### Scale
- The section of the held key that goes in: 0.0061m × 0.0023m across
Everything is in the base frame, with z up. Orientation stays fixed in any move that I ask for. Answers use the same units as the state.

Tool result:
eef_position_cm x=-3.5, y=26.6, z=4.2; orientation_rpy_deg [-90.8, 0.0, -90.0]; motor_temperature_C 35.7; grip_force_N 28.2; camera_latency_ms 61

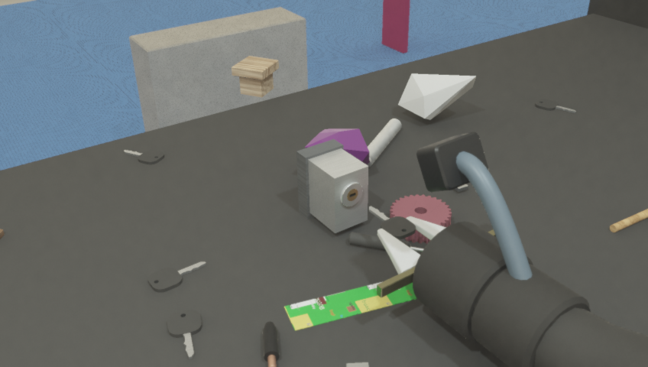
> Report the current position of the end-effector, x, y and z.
x=-3.5, y=26.6, z=4.2
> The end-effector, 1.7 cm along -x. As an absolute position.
x=-5.2, y=26.6, z=4.2
